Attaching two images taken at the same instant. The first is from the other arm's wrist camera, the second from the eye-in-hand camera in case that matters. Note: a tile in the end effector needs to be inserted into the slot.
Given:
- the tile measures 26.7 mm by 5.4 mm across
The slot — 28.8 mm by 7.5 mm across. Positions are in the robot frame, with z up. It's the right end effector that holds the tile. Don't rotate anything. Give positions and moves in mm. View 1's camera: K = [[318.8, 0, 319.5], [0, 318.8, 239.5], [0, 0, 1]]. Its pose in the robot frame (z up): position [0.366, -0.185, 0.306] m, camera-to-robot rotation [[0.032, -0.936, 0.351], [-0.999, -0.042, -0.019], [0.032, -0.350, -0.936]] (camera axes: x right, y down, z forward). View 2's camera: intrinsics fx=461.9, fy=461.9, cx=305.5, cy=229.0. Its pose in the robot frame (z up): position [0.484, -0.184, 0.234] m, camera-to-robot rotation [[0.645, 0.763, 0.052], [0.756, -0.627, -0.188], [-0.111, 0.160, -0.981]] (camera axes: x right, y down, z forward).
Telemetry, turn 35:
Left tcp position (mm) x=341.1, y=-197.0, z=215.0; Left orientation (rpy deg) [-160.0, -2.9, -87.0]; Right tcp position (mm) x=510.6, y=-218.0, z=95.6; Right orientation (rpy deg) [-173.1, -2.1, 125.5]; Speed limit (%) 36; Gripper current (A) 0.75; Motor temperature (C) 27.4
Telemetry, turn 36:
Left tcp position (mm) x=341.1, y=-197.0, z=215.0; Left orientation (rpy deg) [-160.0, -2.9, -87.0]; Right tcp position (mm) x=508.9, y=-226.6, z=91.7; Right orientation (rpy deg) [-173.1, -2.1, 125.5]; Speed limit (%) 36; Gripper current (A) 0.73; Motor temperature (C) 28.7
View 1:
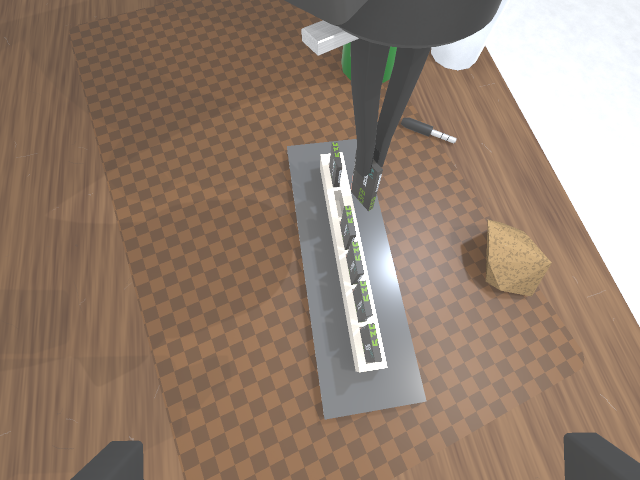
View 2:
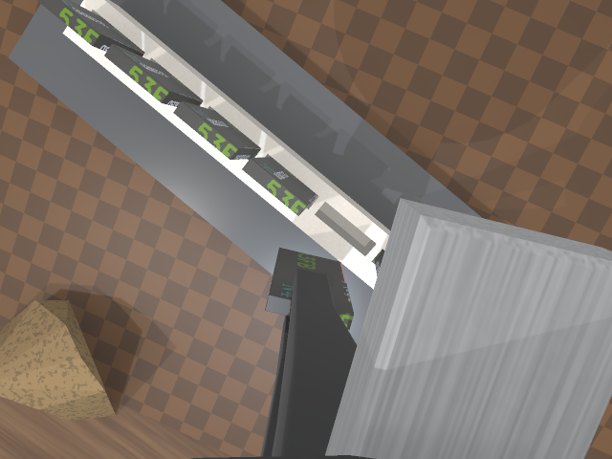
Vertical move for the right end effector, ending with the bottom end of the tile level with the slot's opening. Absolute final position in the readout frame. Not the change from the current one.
x=508.9, y=-226.6, z=81.5
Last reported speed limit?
36%
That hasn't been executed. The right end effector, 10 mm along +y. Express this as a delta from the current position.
x=0.0, y=10.0, z=0.0
